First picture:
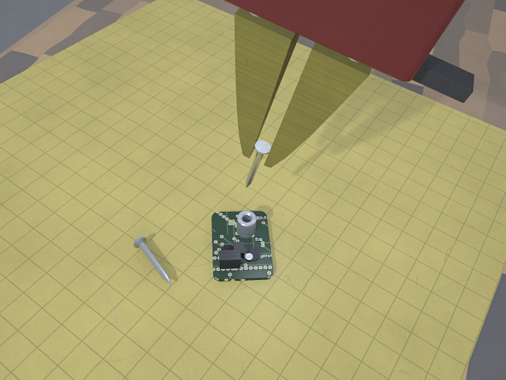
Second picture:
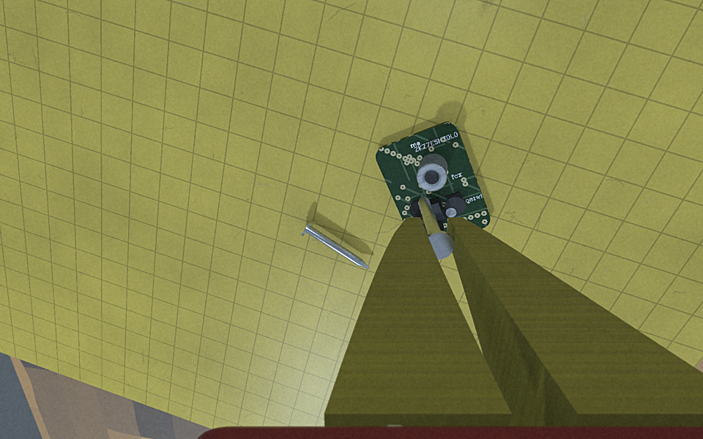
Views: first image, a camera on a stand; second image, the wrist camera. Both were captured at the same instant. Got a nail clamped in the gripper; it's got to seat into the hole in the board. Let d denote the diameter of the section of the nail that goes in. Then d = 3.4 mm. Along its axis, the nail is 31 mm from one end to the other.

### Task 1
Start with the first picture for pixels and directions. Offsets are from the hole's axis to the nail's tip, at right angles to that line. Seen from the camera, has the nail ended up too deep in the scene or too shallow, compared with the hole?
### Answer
Too deep

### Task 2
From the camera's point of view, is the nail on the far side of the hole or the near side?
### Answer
The far side

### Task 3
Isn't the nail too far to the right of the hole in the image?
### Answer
No

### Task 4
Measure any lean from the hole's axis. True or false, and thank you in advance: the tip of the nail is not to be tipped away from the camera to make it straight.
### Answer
True

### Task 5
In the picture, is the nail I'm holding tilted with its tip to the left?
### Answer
Yes

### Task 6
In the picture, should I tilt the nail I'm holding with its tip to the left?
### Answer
No
